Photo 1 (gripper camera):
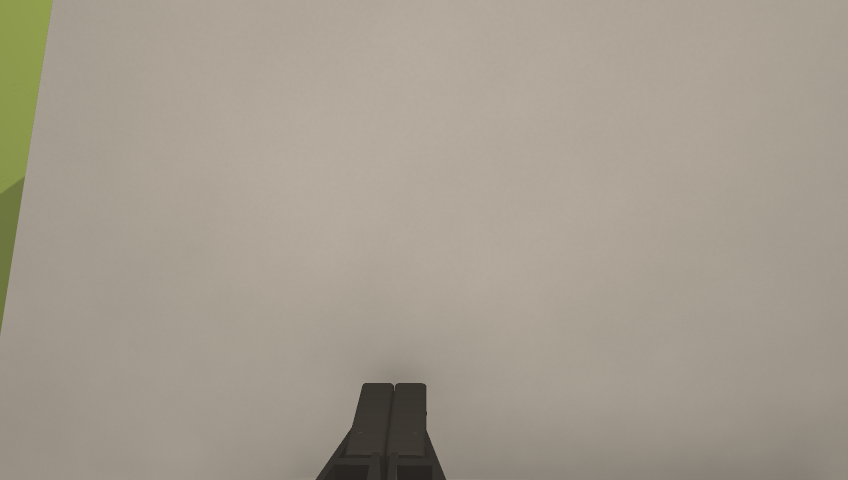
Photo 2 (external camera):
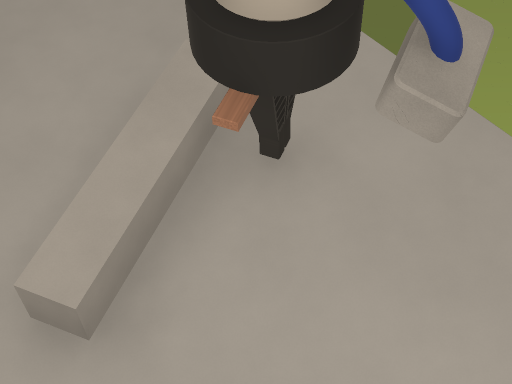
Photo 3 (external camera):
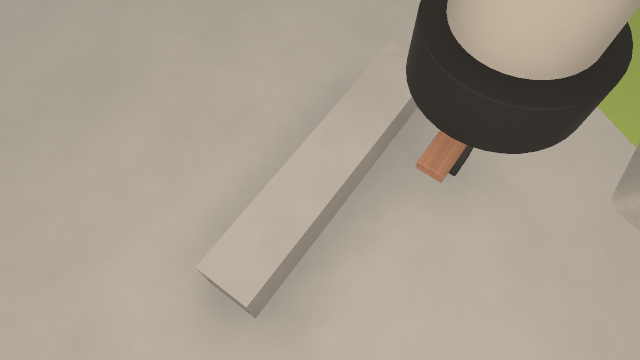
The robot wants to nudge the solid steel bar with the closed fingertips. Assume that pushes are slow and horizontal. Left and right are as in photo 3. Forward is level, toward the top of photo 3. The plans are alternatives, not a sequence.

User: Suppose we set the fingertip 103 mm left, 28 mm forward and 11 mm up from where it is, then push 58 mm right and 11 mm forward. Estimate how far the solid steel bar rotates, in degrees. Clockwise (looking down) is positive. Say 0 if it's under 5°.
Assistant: 12

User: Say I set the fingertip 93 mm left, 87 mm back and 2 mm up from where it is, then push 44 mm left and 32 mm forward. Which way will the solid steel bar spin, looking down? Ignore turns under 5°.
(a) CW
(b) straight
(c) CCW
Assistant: a

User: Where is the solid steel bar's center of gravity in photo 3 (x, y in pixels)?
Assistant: [328, 168]

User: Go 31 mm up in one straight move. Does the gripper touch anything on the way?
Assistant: No

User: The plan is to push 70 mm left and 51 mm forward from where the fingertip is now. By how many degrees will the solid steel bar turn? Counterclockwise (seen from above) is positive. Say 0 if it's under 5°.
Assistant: 29

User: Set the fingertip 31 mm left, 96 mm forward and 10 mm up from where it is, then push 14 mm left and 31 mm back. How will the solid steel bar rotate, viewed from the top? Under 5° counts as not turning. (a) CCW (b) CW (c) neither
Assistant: c
